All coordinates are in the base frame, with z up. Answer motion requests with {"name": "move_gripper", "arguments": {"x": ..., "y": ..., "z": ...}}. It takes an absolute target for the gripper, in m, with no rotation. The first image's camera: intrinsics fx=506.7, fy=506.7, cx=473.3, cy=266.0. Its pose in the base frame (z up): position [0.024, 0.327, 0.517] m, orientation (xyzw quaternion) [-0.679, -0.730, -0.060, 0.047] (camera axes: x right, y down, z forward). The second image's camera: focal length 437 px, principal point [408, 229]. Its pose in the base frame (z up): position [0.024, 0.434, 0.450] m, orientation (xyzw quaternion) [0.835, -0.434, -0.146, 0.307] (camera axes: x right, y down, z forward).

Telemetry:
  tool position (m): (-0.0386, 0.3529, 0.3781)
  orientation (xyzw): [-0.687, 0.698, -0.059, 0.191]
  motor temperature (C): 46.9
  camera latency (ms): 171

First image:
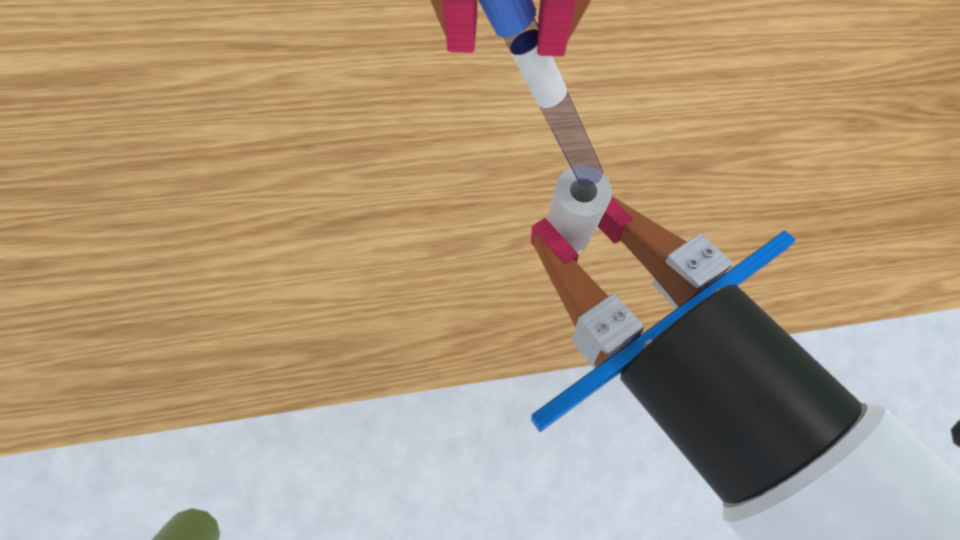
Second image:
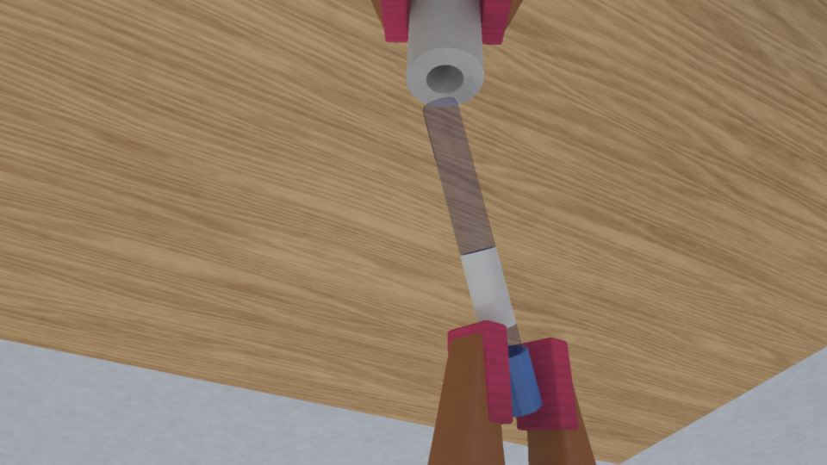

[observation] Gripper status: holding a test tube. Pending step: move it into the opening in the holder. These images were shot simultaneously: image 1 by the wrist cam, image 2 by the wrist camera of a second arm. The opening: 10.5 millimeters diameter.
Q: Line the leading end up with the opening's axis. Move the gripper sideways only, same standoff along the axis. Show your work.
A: Now at (-0.0386, 0.3529, 0.3781)
Move by (0.0012, -0.0010, 0.0003)
x: -0.0386 + 0.0012 = -0.0374
y: 0.3529 - 0.0010 = 0.3519
z: 0.3781 + 0.0003 = 0.3784
So: {"name": "move_gripper", "arguments": {"x": -0.0374, "y": 0.3519, "z": 0.3784}}
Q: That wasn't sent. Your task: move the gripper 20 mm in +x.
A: {"name": "move_gripper", "arguments": {"x": -0.0186, "y": 0.3529, "z": 0.3781}}
